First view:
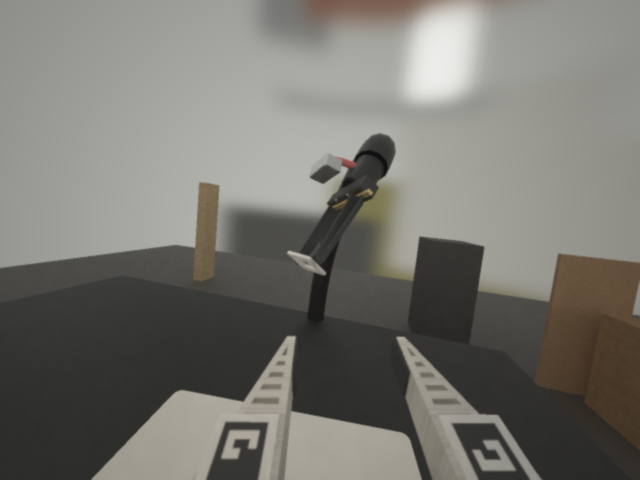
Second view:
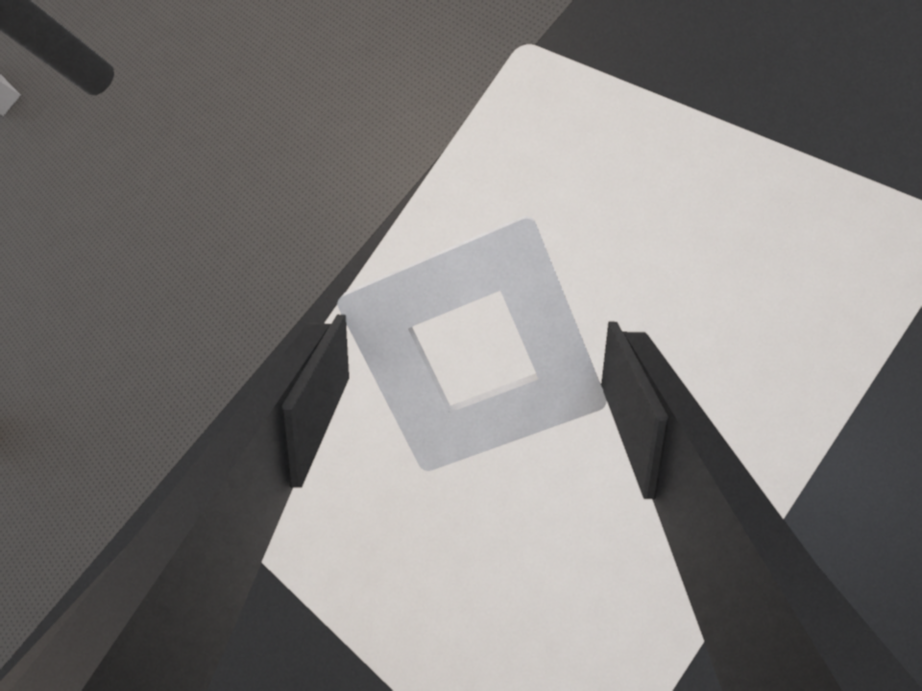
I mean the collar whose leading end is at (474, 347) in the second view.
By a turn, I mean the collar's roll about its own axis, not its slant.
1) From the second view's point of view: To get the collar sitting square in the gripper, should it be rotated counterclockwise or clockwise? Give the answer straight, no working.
clockwise
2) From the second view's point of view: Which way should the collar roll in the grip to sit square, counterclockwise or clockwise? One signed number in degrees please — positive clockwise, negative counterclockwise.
+25
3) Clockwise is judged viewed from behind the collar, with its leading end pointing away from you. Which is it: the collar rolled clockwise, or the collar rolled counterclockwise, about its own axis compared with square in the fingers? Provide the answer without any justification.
counterclockwise
